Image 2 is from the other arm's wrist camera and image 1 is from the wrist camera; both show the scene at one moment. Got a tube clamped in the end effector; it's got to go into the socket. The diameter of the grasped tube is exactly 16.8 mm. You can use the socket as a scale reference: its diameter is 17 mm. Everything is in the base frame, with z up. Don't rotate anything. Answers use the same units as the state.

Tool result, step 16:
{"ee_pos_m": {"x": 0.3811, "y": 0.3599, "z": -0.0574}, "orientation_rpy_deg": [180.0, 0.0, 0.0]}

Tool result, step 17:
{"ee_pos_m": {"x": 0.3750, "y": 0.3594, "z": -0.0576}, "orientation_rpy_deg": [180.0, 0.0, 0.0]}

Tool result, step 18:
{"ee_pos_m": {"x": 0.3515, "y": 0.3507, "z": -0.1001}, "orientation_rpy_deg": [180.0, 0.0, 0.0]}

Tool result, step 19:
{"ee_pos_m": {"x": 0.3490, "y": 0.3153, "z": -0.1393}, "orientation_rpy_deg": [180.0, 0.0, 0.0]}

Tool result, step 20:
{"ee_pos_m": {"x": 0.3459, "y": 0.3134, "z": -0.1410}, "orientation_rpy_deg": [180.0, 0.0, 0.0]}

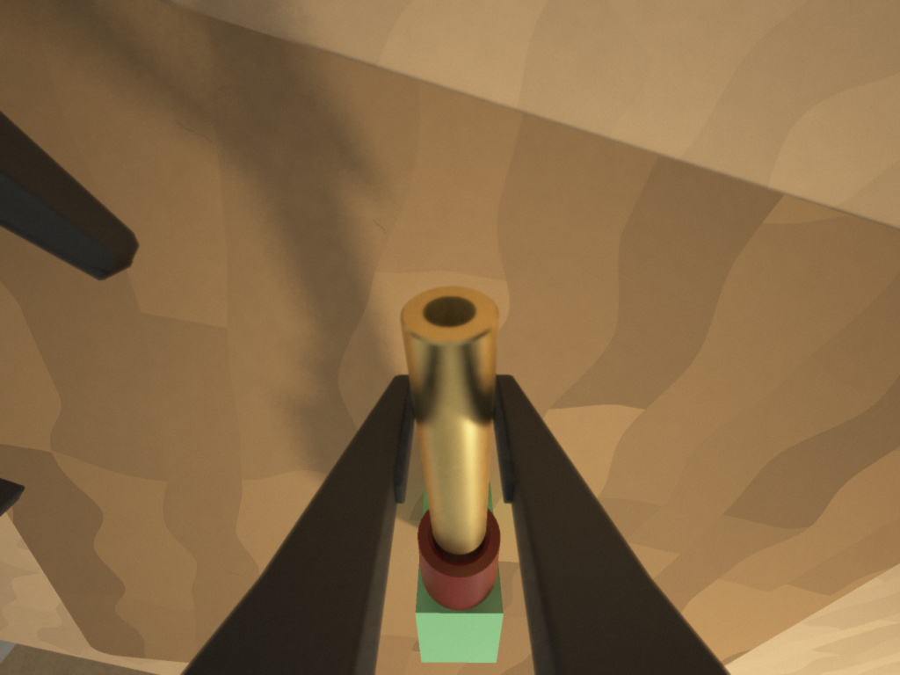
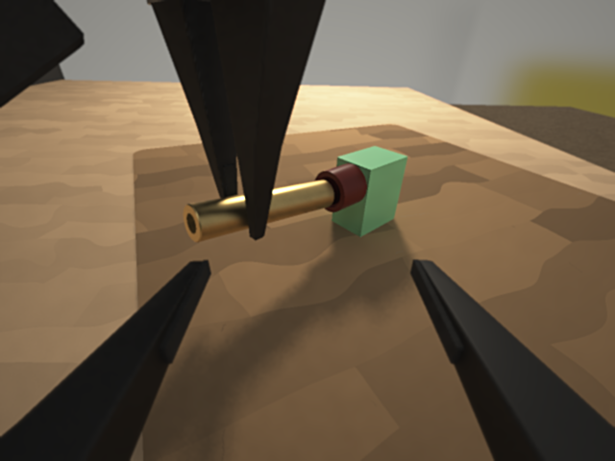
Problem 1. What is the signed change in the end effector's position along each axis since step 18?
{"x": -0.0056, "y": -0.0373, "z": -0.0409}
